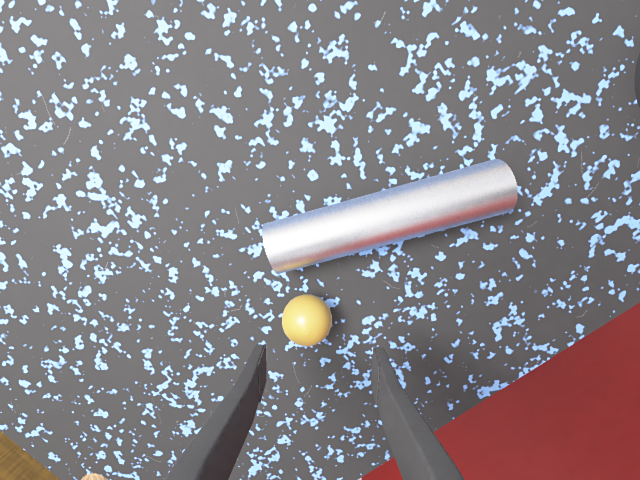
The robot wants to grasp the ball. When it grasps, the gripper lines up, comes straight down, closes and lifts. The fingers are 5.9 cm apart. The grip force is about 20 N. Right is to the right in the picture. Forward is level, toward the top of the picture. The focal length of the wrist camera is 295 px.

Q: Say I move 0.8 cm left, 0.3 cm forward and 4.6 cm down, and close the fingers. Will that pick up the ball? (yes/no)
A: yes

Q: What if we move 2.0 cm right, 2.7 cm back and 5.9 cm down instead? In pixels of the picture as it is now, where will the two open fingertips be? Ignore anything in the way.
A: (307, 346) and (383, 348)

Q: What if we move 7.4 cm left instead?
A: (134, 361) and (239, 364)
